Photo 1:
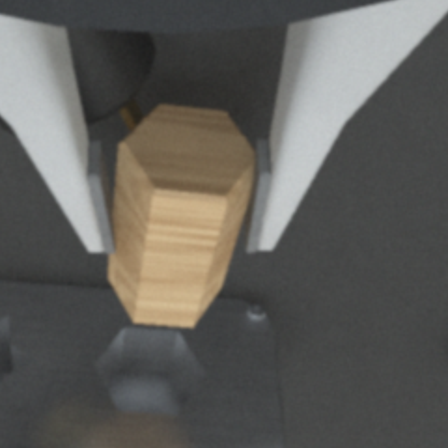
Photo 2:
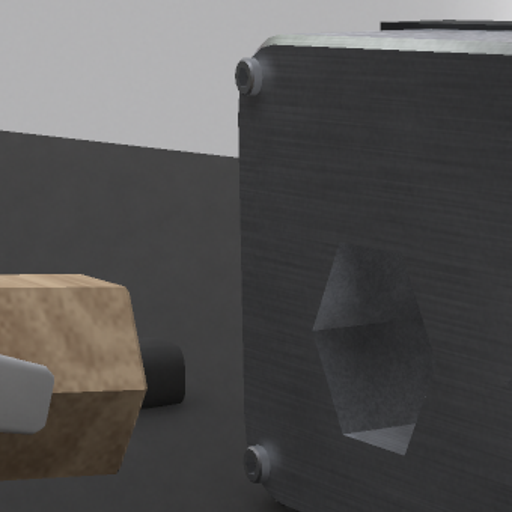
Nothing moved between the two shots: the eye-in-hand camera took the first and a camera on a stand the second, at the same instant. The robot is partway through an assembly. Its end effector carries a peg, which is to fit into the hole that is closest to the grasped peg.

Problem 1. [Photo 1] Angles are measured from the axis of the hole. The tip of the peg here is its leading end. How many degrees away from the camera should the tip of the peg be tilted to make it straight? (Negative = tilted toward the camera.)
-5°
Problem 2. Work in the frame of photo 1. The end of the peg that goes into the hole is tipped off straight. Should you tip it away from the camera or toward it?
toward
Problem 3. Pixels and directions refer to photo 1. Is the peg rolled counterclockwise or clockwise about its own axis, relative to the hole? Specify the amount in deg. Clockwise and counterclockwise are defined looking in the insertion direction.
0 degrees
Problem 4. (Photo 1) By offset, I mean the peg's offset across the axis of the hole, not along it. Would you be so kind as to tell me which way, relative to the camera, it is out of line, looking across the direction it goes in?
Toward the camera
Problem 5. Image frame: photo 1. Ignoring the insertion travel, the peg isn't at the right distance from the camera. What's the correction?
Move it farther from the camera.
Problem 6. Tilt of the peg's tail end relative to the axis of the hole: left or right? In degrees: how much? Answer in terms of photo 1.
right, 1 degree
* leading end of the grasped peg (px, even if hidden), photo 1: [164, 284]
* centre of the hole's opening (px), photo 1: [149, 369]
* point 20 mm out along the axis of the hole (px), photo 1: [157, 322]
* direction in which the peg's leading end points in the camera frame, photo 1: [-0.14, 0.56, 0.81]
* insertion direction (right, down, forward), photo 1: [-0.13, 0.63, 0.77]
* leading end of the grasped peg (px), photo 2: [103, 372]
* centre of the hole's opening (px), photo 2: [371, 346]
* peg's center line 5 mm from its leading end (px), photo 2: [62, 373]
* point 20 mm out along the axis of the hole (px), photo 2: [223, 365]
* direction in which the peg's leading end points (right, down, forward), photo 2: [0.87, 0.01, 0.50]
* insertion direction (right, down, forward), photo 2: [0.86, -0.07, 0.50]
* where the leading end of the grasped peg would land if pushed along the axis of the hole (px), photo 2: [371, 339]
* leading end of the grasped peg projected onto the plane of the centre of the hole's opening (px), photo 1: [149, 372]
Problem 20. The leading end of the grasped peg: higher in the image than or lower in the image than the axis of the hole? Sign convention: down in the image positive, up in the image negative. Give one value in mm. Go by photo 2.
-1
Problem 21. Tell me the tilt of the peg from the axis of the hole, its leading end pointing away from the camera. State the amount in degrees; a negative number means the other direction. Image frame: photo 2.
1
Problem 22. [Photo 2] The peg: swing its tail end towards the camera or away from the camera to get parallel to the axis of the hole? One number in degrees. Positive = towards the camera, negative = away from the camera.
-1
